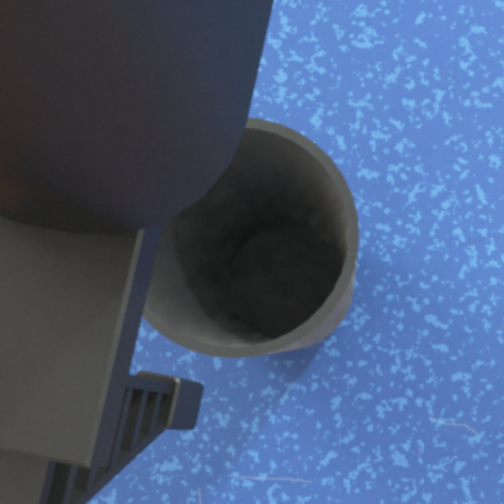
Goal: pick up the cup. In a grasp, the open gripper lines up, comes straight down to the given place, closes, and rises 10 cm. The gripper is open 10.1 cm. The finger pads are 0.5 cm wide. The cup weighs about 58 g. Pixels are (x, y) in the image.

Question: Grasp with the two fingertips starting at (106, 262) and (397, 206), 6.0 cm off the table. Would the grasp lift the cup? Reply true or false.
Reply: true
